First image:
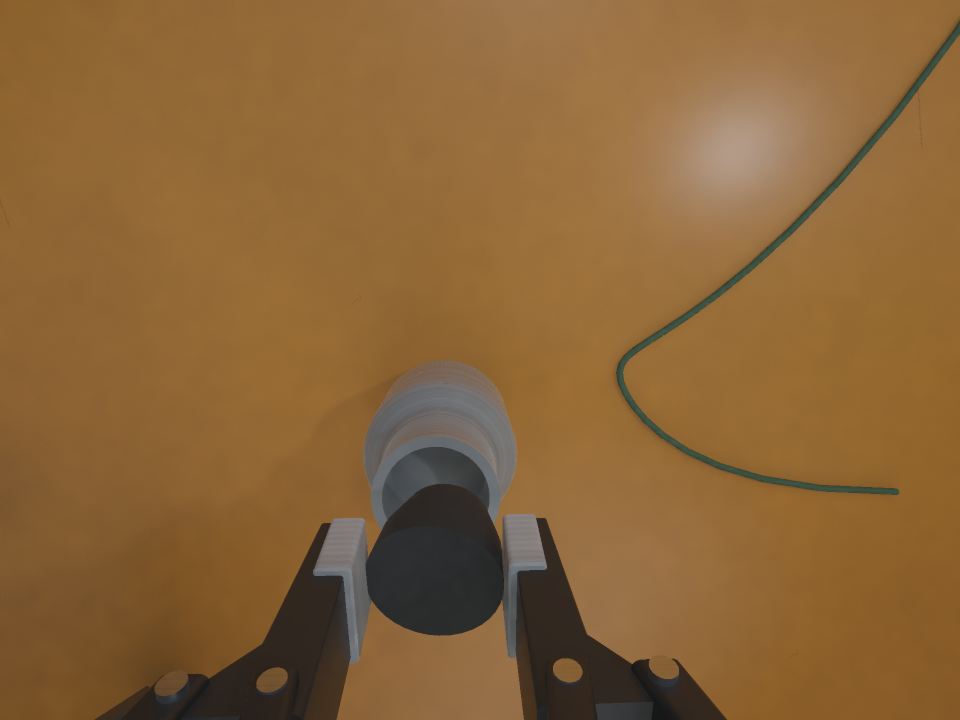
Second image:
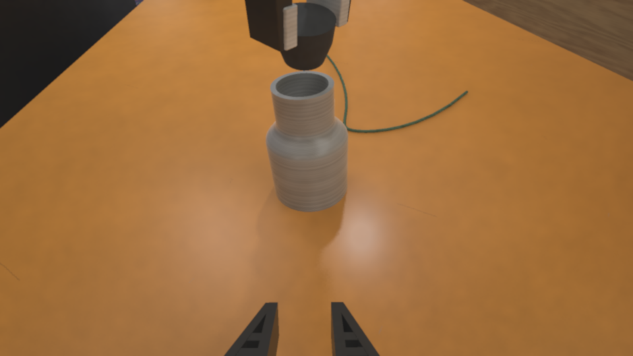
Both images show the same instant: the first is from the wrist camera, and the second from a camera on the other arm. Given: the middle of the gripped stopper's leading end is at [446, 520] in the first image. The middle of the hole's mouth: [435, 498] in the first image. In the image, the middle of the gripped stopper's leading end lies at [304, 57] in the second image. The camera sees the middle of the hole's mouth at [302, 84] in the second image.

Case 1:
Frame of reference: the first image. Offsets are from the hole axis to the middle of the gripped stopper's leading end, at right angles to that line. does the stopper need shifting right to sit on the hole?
no
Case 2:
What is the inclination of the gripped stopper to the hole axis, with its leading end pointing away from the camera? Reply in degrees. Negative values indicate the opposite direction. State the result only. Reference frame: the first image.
-13
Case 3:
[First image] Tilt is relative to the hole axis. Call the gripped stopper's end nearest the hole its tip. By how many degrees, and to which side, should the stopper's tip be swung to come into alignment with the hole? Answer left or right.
5 degrees, left
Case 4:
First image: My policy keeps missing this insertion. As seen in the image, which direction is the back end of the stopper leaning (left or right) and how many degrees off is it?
Left, 5 degrees
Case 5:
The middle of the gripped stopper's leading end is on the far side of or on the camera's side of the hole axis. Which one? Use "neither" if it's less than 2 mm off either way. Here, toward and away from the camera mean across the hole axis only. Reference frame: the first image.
neither
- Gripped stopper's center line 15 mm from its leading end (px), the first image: [438, 560]
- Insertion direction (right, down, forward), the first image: [-0.03, -0.16, 0.99]
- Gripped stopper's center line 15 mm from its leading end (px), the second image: [304, 32]
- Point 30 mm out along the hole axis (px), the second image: [297, 30]
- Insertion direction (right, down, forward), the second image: [0.06, 0.75, 0.66]
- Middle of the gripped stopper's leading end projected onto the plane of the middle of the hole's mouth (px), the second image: [306, 82]
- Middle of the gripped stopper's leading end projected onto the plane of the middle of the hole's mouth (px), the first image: [447, 498]
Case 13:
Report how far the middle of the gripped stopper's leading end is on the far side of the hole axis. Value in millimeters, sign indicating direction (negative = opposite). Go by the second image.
+2.4
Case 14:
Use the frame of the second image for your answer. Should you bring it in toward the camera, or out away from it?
In toward the camera
